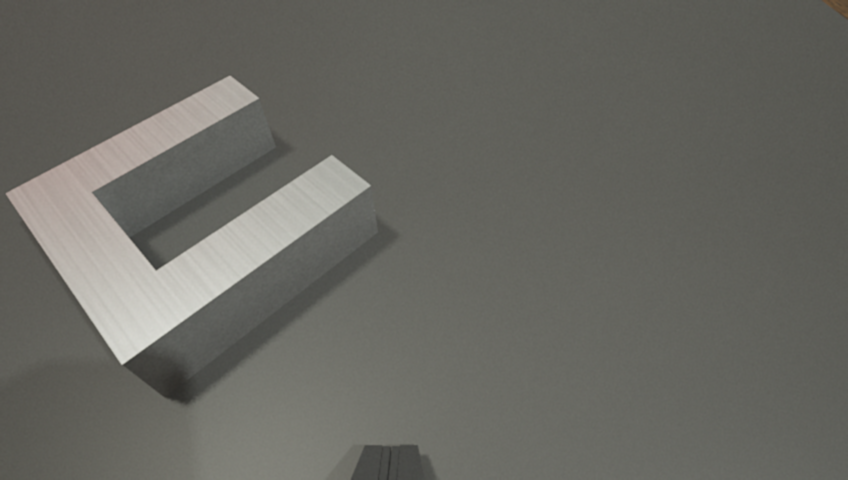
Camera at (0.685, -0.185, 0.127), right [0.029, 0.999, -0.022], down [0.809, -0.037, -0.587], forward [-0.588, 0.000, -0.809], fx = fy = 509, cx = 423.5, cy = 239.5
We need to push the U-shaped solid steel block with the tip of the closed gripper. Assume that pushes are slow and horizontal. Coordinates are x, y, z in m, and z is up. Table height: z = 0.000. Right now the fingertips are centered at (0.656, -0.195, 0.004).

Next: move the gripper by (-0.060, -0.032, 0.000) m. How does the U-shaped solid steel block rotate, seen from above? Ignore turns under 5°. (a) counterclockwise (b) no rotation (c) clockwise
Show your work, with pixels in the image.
The push goes from (391, 454) to (286, 245).
In the image, it goes mostly up.
The center of mass is at (184, 224). Projected to the push's height, it's at (193, 238).
The push's line passes right of the center of mass.
Pushing up, right of the center of mass, turns it counterclockwise.
Answer: a
